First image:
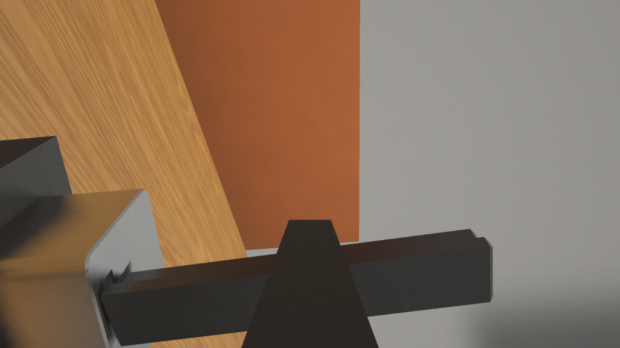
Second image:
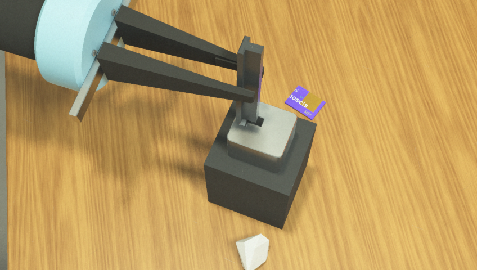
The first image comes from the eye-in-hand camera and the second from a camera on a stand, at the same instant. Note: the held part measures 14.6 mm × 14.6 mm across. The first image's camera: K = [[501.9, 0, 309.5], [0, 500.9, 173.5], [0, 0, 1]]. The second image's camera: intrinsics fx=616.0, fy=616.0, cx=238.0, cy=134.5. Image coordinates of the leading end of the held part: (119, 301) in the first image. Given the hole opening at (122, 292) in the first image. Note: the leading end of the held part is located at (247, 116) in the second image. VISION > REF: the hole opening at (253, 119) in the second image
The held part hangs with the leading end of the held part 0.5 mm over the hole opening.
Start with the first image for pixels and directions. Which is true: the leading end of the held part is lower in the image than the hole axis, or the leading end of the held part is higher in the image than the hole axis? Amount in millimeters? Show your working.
Tip at (119, 301), hole at (122, 292)
Gap along the axis ≈ 0.5 mm
Pushed straight in, it lands at (116, 301)
Its miss has a component of 9.4 px down in the image
Scale that way ≈ 4.21 px/mm
Offset = 9.4 / 4.21 = 2.2 mm
Final answer: 2.2 mm lower
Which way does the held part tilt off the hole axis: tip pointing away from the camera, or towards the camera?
Away
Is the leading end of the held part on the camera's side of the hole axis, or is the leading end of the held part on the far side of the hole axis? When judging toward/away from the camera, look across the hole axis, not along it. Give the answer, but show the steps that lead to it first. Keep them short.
The first image: tip at (119, 301), hole at (122, 292)
The second image: tip at (247, 116), hole at (253, 119)
Let g be the gap along the axis, d the offset away from the first image's camera, and s the offset downward in the first image
s ≈ 2.2 mm
In the first image it looks -0.9 mm out along the axis: 0.92 g + 0.39 d = -0.9
In the second image it looks 1.5 mm out along the axis: 0.47 g - 0.69 d - 0.55 s = 1.5
Solving: g = 0.5 mm, d = -3.6 mm
Final answer: Camera's side
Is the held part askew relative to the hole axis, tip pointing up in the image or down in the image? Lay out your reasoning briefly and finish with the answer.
Tip at (119, 301)
50 mm back along its center line: (326, 275)
If it were straight, that would be at (327, 285)
The difference has a component of 10.0 px up in the image
At about 4.35 px/mm, that's 10.0 / 4.35 = 2.3 mm
Its rear end leans asin(2.3 / 50) = 3° that way, so its tip points down in the image
Final answer: Down
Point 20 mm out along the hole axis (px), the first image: (203, 285)
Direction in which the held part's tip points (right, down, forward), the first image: [-0.99, 0.14, 0.06]
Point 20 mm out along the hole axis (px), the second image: (253, 106)
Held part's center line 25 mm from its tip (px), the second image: (249, 98)
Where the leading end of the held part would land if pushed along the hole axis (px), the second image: (247, 117)
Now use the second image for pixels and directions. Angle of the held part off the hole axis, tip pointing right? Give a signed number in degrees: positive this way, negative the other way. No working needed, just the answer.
-1
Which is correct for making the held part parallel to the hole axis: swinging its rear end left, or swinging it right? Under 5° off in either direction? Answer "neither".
neither
